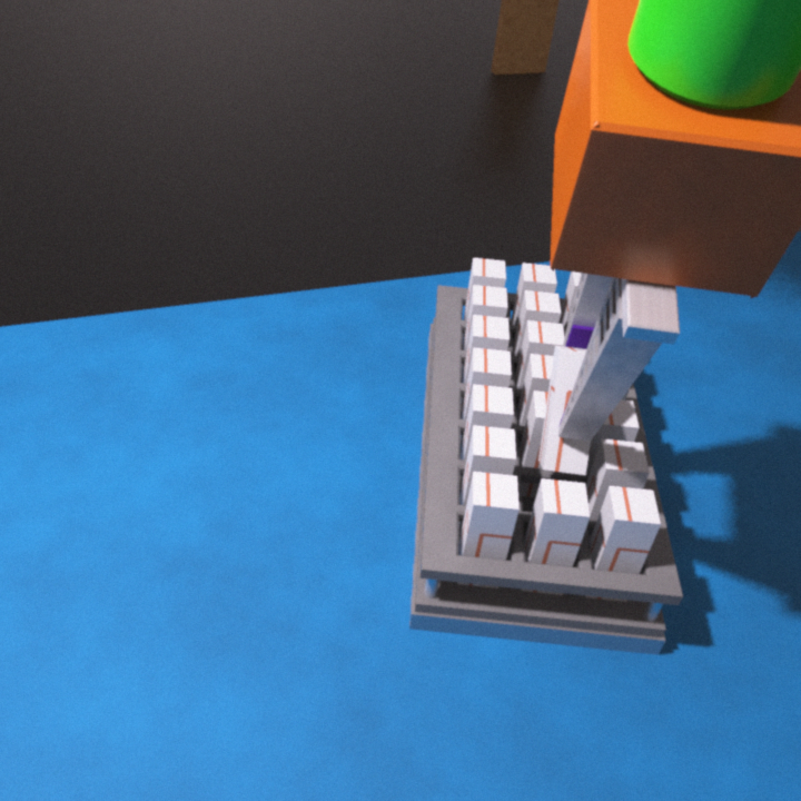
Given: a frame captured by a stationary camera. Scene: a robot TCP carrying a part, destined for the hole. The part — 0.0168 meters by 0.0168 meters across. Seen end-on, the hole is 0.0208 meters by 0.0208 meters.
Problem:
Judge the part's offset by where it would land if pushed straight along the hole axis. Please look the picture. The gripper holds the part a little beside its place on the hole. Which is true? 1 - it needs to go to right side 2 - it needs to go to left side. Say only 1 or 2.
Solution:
2

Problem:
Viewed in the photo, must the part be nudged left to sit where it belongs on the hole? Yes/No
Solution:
Yes

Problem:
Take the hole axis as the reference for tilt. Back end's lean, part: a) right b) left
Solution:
b

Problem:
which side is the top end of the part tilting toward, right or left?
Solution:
left

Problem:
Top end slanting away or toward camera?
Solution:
away
